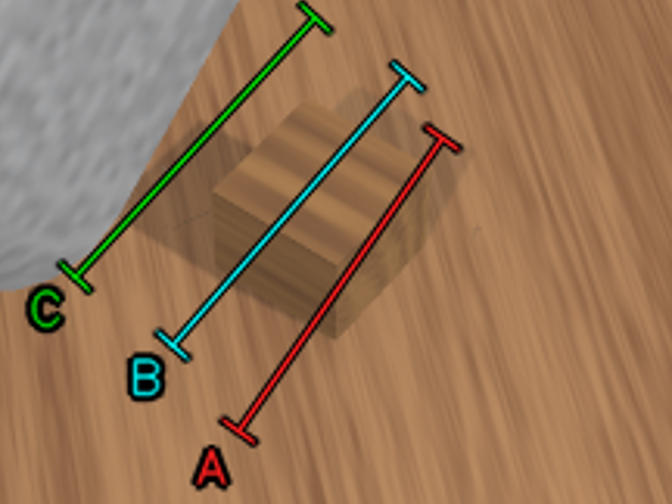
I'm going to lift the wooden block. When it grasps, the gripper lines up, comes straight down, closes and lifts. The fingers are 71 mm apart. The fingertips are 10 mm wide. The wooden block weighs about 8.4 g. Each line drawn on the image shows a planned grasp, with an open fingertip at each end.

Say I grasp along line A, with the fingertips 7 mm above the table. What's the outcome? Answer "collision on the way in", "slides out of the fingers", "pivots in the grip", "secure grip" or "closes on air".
secure grip
